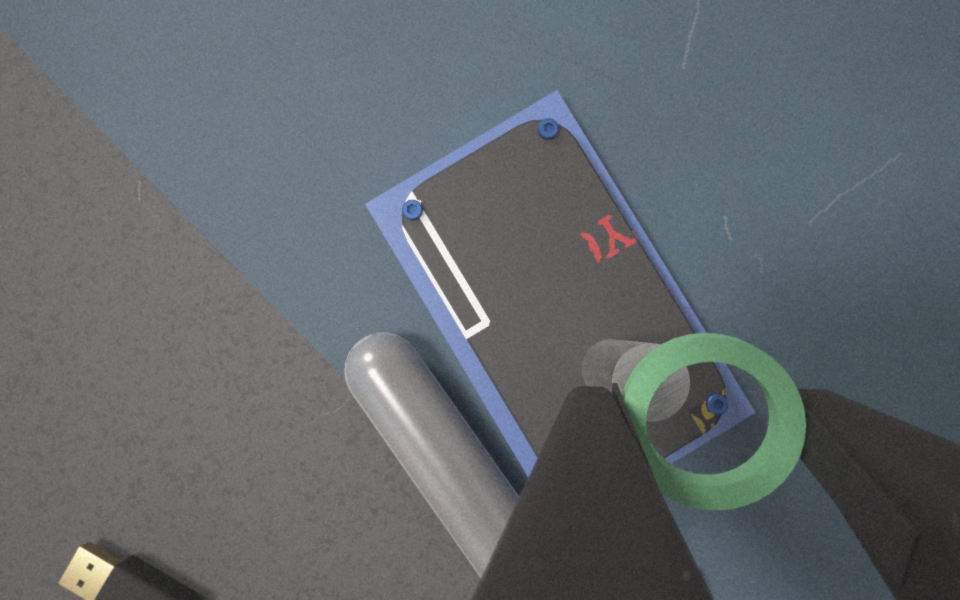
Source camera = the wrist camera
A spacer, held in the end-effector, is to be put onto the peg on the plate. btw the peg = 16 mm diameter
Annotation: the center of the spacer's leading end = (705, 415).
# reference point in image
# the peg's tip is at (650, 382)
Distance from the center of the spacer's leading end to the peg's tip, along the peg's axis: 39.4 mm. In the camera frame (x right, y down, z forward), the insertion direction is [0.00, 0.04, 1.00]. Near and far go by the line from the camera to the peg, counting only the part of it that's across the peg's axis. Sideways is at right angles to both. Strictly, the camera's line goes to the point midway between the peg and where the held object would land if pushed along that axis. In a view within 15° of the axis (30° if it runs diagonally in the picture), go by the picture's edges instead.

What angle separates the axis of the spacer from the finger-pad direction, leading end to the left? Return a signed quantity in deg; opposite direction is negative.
-9.7
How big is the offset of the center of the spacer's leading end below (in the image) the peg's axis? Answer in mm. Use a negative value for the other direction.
2.1
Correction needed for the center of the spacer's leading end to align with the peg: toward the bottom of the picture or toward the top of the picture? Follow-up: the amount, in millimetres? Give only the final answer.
2.1 mm up
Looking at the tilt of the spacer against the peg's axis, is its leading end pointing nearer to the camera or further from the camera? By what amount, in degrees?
7.2° further
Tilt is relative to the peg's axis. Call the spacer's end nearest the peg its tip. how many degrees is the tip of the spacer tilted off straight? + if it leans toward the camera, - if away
-7.2°
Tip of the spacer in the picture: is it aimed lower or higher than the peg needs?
higher
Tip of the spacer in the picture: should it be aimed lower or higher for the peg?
lower
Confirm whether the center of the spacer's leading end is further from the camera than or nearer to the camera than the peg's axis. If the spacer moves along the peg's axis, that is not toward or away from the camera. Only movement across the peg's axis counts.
nearer
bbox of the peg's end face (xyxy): [612, 343, 689, 421]
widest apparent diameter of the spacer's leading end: 175 px
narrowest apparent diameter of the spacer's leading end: 164 px
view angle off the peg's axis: 15.7°
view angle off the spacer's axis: 16.7°
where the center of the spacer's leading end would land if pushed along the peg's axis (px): (637, 388)
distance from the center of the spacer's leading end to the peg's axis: 3.1 mm
